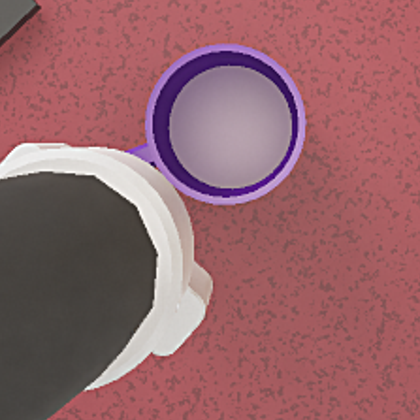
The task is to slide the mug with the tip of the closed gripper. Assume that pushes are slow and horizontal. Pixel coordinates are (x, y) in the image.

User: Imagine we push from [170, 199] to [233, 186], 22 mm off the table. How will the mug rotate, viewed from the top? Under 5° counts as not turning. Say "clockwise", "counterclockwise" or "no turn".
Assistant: counterclockwise
